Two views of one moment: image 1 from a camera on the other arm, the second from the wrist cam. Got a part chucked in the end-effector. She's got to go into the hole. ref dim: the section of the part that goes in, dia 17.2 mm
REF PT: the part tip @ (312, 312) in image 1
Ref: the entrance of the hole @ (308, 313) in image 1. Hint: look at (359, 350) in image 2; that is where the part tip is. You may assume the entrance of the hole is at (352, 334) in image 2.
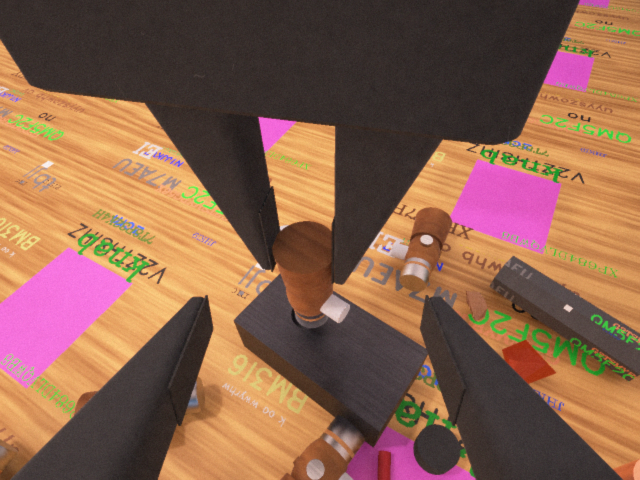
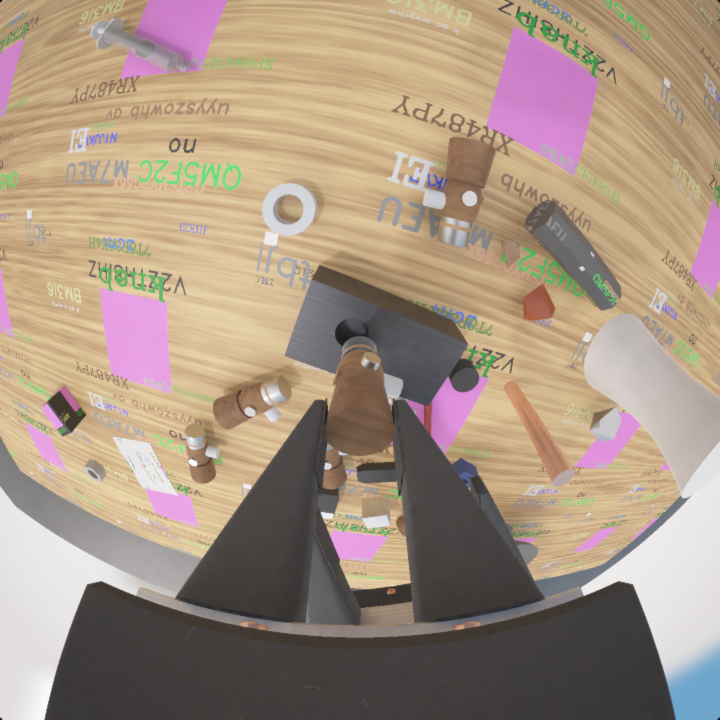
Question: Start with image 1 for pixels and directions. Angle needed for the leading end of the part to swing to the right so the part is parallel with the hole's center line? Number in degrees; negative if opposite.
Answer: -0.6
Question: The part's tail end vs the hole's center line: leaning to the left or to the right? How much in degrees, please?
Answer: left, 0.6°
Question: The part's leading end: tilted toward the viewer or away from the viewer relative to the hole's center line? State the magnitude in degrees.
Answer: away, 2.3°
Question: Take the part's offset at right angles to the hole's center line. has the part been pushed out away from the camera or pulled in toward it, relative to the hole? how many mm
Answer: pulled in toward the camera, 5.3 mm
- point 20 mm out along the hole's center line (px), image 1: (305, 293)
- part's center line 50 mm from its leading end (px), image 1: (305, 254)
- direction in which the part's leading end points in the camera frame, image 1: [0.04, 0.59, 0.80]
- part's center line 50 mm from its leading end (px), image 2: (359, 422)
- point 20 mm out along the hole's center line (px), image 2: (351, 353)
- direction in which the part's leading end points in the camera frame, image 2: [0.00, -0.54, 0.84]
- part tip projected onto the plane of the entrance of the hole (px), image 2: (359, 341)
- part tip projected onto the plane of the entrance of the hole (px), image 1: (313, 322)
